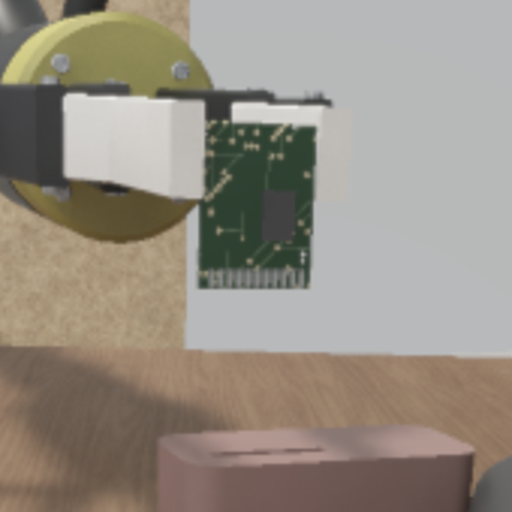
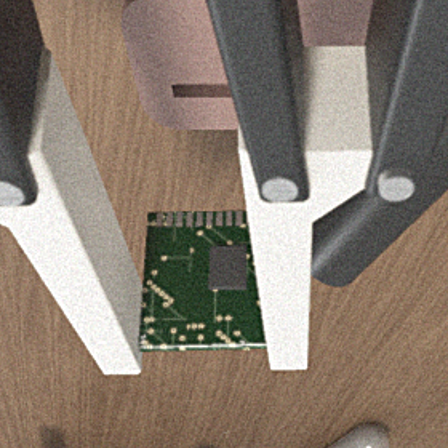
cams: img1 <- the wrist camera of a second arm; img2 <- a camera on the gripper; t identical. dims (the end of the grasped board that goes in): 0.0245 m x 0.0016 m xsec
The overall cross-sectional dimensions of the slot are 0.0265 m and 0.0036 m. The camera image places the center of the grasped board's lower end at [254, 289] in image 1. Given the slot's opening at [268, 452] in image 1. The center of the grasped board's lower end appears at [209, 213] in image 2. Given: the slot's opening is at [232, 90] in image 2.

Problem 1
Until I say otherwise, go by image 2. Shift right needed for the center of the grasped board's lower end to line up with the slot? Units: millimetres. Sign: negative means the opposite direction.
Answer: 4.3

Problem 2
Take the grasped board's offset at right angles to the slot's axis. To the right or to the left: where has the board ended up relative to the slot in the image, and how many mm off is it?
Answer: To the left, 4.3 mm

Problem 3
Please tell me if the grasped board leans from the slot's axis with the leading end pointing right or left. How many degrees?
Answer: 0 deg
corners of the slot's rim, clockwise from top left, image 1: [208, 453], [320, 447], [327, 451], [213, 456]
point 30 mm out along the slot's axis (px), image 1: [273, 313]
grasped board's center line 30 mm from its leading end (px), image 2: [204, 337]
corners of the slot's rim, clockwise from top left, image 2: [171, 84], [291, 83], [292, 96], [174, 97]
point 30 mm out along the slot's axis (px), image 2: [230, 195]
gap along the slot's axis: 34.9 mm
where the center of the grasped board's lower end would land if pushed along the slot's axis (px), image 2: [213, 89]
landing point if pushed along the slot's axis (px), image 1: [249, 452]
